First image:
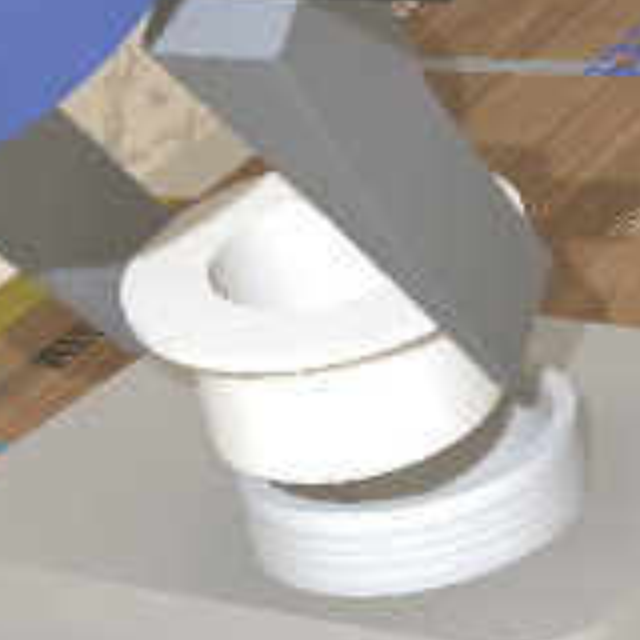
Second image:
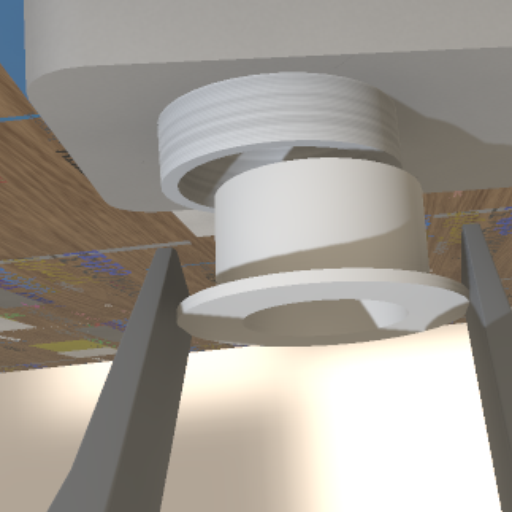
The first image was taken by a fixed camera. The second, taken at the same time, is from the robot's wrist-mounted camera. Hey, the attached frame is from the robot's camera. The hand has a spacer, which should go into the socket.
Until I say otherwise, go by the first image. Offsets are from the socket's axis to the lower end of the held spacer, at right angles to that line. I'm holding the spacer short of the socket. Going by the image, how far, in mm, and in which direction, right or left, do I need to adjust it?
5.1 mm, right
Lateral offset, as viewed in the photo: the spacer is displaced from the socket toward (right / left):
Left
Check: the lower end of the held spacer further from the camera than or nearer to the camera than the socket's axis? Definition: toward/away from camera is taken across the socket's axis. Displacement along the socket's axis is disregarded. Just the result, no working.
further
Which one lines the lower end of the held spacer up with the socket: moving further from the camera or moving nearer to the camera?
nearer
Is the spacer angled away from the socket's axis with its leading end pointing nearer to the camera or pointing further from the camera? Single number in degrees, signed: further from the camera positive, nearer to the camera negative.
5
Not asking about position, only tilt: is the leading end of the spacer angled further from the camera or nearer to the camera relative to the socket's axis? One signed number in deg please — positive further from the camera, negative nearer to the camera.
5
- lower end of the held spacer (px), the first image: (358, 400)
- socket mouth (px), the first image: (405, 429)
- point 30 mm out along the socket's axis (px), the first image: (362, 217)
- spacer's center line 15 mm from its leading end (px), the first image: (335, 300)
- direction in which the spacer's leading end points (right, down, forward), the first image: [0.12, 0.89, 0.44]
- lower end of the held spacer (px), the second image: (319, 199)
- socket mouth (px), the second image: (284, 183)
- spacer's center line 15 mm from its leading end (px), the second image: (323, 278)
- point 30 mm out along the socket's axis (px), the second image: (298, 345)
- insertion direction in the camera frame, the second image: [-0.11, -0.98, 0.19]
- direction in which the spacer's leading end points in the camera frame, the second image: [-0.07, -0.96, 0.27]
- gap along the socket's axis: 3.9 mm
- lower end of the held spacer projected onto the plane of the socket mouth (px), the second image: (317, 179)
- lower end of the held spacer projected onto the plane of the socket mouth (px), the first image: (364, 427)
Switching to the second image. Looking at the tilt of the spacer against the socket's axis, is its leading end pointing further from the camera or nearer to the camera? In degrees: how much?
5 degrees further
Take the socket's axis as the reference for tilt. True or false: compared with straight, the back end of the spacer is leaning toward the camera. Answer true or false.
true
